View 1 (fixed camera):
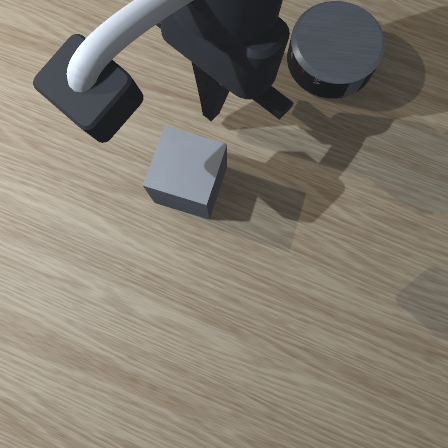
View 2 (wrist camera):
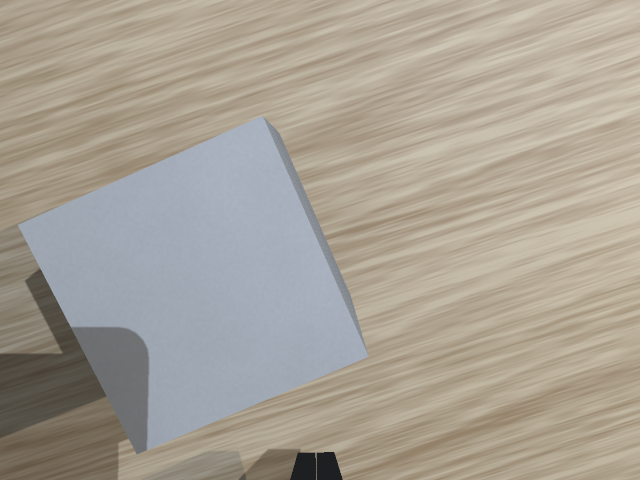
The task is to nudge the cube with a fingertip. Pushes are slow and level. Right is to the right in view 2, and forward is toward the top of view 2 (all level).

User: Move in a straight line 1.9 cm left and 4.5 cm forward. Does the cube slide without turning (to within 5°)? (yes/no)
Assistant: yes
